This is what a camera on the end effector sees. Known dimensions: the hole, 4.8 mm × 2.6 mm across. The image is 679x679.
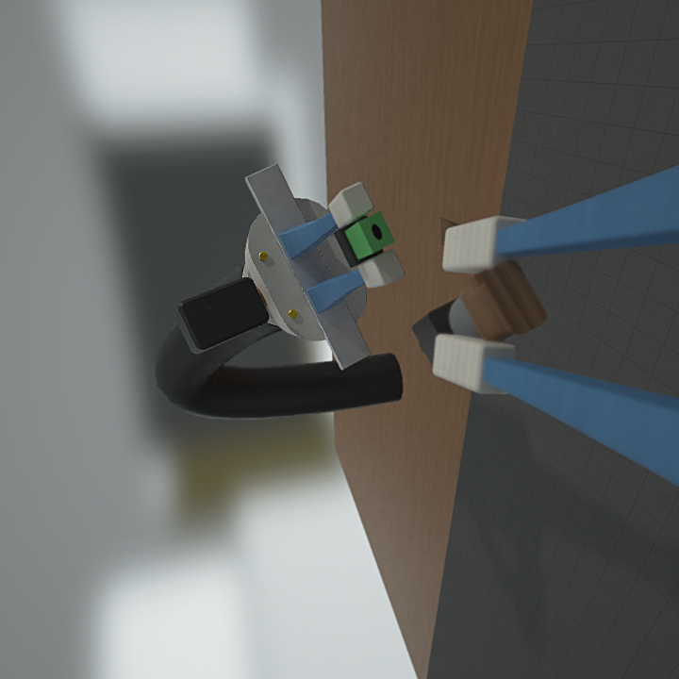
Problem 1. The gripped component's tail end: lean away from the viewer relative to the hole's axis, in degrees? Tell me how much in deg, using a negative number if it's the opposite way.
-5
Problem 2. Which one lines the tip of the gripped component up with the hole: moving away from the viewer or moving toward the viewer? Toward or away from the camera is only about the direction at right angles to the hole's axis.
Toward
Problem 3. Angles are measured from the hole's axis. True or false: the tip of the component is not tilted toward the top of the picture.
True
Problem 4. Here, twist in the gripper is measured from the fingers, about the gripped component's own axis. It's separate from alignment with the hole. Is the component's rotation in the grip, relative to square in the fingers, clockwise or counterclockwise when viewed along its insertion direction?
Counterclockwise
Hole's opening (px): [376, 231]
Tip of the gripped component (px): [423, 347]
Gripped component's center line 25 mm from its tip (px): [453, 330]
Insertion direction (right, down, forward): [-0.22, -0.05, 0.97]
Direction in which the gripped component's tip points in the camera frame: [-0.10, 0.17, 0.98]
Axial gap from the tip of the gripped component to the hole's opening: 2.6 mm
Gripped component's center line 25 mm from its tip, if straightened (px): [465, 354]
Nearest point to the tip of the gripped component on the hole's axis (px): [379, 230]
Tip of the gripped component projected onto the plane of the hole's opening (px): [420, 346]
